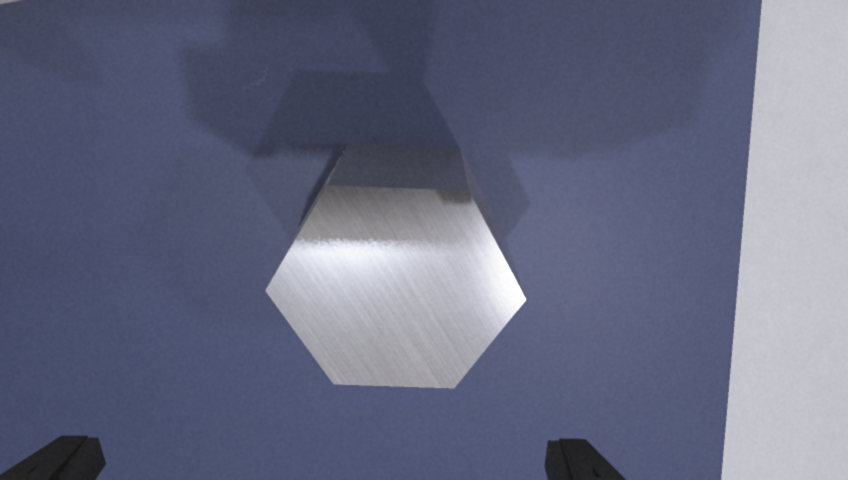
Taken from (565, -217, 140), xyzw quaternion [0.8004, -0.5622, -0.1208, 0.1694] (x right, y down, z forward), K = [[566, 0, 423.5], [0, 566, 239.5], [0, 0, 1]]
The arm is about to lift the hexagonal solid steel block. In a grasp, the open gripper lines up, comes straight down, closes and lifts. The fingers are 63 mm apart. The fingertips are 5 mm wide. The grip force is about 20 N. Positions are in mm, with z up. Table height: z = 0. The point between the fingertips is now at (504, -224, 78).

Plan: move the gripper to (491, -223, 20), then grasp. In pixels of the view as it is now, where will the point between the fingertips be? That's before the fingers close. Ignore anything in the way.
(344, 309)

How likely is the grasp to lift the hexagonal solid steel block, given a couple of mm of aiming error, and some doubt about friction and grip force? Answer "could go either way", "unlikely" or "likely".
unlikely
